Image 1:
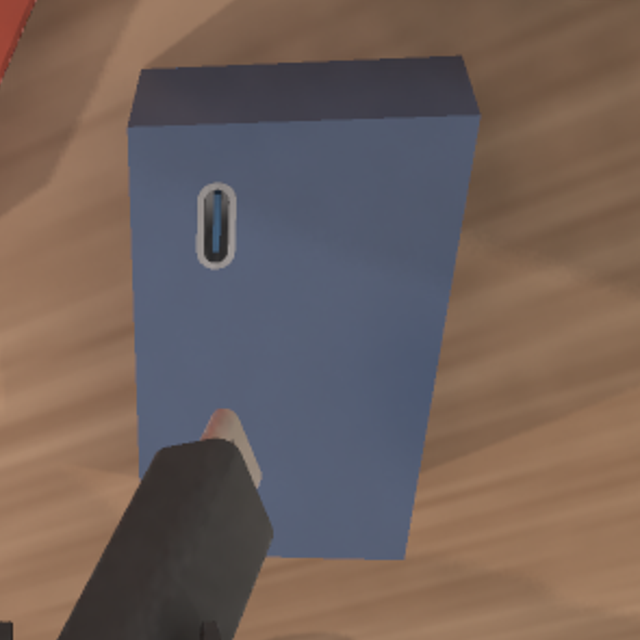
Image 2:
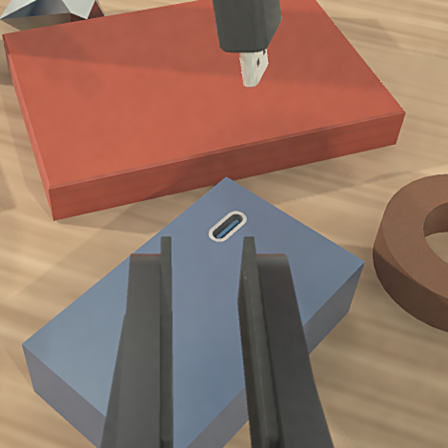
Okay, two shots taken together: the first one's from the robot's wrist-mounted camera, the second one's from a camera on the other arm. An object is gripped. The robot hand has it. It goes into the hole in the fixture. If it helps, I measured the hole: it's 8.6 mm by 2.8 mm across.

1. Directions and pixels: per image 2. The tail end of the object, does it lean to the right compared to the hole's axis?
No
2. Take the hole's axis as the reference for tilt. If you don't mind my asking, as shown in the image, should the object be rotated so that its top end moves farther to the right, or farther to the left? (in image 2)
Its top end should move 12° farther to the right.
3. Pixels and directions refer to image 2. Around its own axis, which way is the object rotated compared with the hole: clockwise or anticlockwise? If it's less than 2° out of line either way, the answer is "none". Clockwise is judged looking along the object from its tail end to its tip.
Anticlockwise
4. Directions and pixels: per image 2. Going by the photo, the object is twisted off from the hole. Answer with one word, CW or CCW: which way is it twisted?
CCW
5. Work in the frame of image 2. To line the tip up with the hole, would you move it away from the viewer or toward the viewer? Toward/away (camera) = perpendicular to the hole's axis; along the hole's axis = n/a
Away
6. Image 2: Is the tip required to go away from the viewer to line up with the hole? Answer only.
Yes
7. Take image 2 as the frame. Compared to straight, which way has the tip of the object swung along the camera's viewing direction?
Toward the camera
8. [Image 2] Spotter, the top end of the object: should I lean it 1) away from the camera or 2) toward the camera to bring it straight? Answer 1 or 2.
2
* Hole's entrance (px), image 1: [216, 226]
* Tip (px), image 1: [237, 446]
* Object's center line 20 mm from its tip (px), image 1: [168, 595]
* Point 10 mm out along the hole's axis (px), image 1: [212, 269]
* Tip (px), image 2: [256, 74]
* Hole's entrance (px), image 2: [227, 226]
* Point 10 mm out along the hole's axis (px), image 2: [231, 192]
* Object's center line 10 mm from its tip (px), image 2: [249, 18]
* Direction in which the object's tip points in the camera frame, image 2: [0.19, 0.73, 0.65]
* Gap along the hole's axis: 40.9 mm
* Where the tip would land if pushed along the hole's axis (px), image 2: [237, 237]
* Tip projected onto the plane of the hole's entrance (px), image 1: [246, 235]
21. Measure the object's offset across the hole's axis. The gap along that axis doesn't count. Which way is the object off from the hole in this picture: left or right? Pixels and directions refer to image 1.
right
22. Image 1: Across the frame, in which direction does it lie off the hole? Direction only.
right
